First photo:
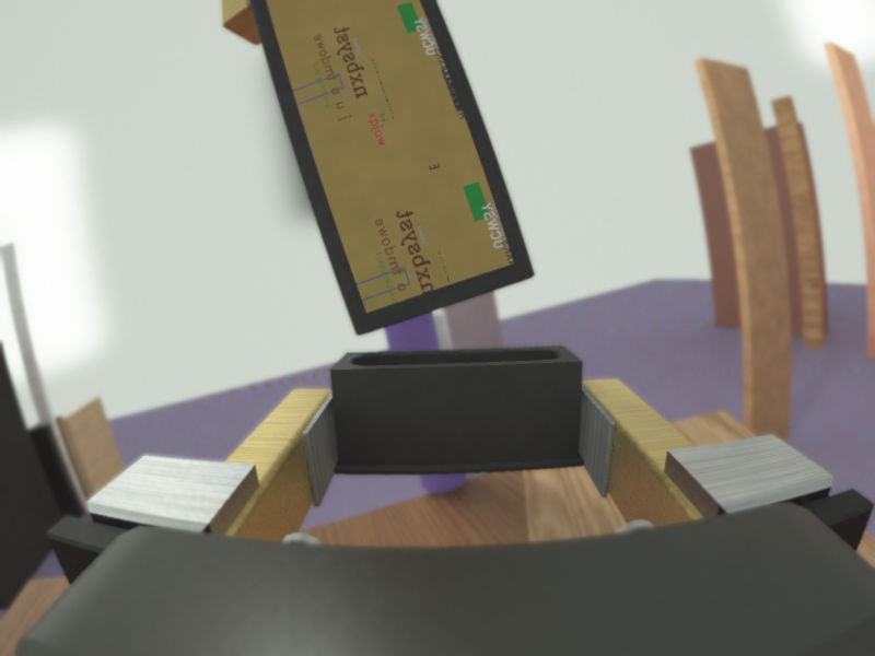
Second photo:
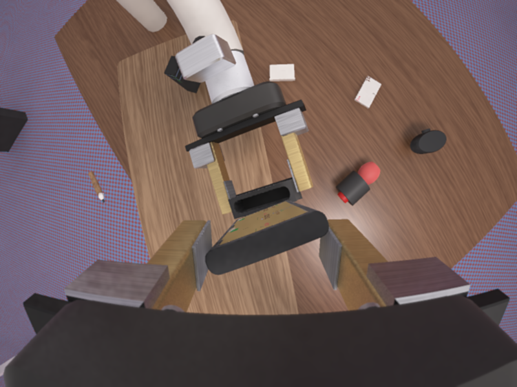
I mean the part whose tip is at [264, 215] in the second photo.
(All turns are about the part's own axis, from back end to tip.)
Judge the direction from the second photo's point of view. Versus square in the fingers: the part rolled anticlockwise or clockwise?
anticlockwise
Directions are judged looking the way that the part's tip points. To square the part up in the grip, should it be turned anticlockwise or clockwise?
clockwise
